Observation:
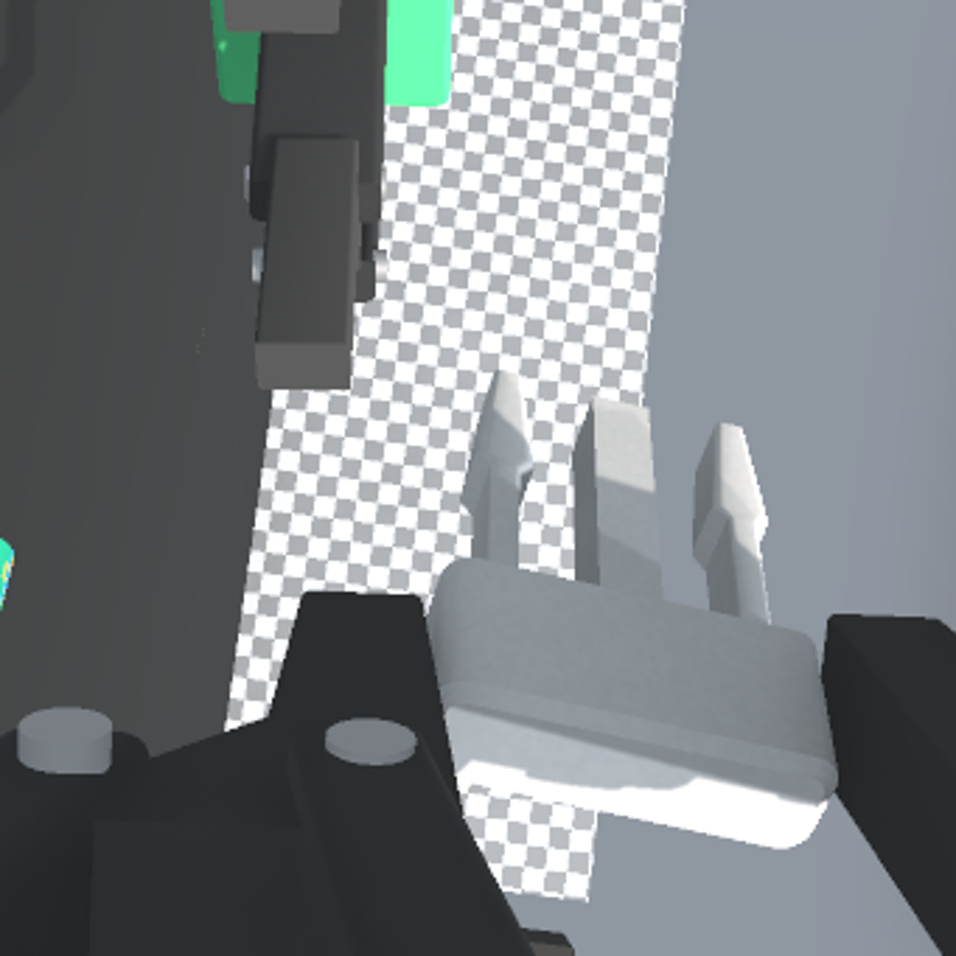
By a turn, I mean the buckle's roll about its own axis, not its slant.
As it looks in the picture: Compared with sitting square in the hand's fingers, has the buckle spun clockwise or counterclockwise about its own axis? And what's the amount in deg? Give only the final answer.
clockwise, 9°
